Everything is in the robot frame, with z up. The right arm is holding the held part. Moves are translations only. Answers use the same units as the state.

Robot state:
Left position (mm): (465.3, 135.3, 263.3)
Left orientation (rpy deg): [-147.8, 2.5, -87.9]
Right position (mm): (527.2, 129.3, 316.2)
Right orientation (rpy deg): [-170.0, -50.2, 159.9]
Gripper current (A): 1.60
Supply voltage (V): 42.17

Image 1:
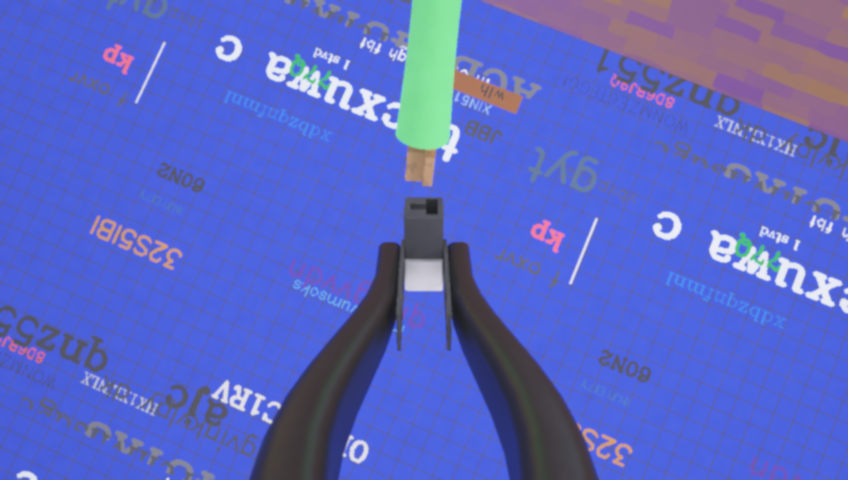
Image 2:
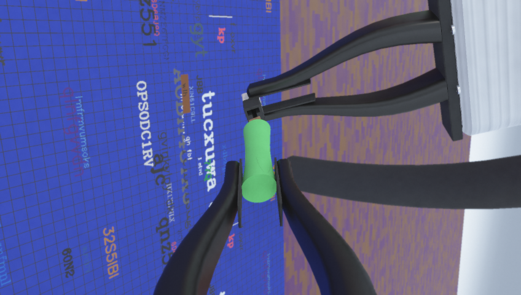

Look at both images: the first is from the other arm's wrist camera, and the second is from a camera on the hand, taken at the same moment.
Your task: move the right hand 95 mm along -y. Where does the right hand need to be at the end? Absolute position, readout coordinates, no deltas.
(527.2, 34.3, 316.2)
